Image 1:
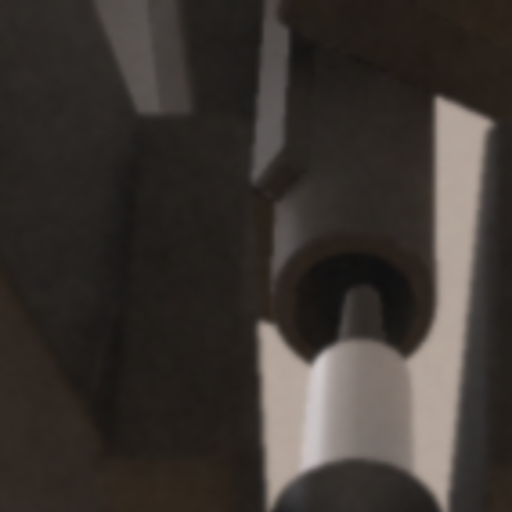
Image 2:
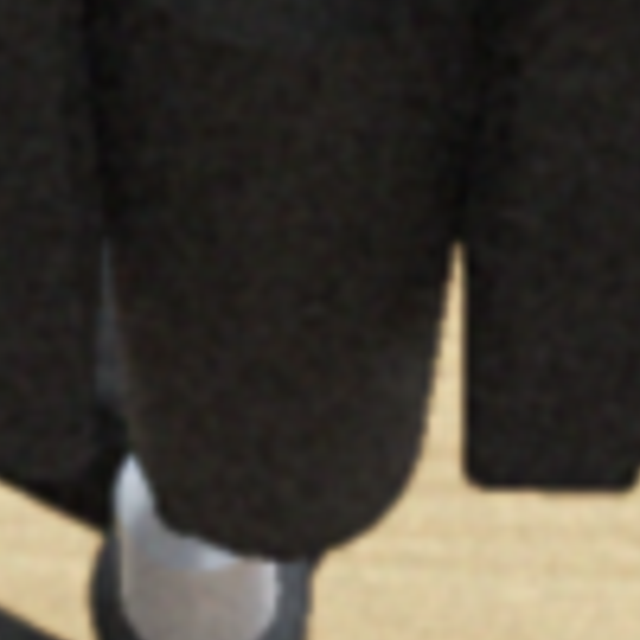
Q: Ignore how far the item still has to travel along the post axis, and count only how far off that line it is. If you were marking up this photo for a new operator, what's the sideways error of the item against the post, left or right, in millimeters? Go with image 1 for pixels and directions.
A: Left, 0.6 mm
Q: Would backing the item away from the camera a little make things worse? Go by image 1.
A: Yes
